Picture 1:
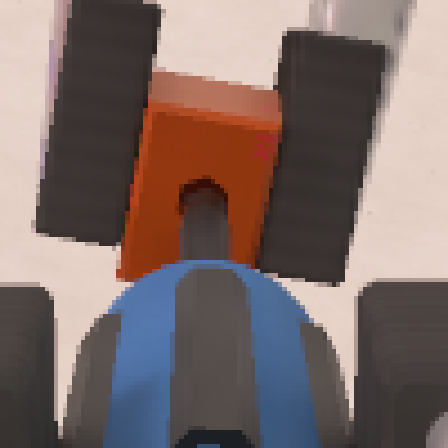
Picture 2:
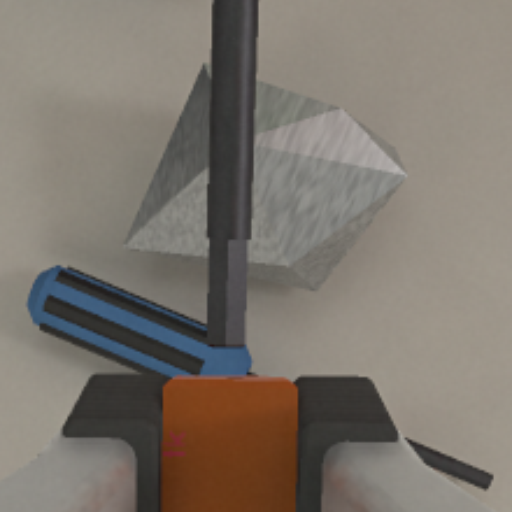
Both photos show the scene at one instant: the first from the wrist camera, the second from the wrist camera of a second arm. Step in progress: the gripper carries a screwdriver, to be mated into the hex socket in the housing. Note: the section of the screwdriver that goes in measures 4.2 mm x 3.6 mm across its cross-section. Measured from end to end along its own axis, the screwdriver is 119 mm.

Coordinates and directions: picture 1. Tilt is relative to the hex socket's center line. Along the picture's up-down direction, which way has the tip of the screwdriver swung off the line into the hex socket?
Downward

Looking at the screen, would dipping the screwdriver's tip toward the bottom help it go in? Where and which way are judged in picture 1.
No

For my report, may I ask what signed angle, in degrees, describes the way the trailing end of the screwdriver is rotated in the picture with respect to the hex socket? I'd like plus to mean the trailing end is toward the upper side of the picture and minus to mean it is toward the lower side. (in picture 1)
+4.2°
